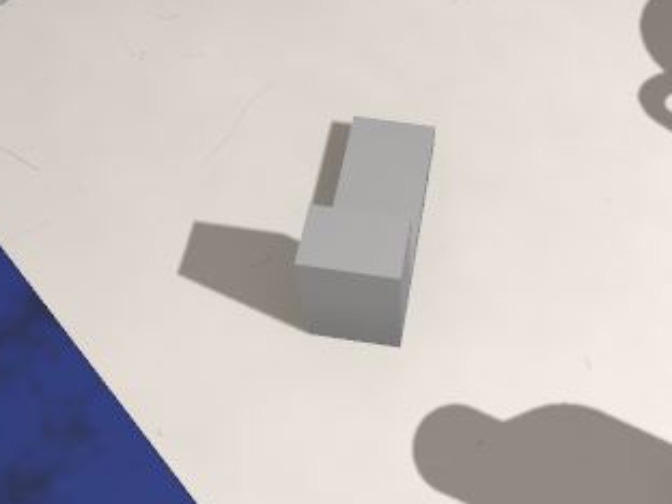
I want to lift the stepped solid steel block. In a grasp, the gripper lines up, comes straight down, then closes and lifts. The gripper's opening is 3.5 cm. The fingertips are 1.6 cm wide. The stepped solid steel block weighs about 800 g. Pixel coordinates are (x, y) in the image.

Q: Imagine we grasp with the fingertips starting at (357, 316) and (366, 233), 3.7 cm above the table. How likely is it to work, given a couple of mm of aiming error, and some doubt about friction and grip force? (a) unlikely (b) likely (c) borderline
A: b
